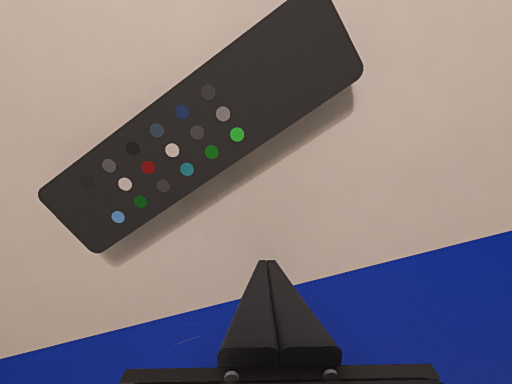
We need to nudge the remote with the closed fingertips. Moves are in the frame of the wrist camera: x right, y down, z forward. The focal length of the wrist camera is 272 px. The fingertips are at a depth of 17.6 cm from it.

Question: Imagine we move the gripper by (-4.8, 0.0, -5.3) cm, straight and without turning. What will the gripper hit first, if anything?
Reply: Nothing

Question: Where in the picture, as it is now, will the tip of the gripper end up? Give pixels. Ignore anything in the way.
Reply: (165, 295)

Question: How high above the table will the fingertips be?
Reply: 5.5 cm
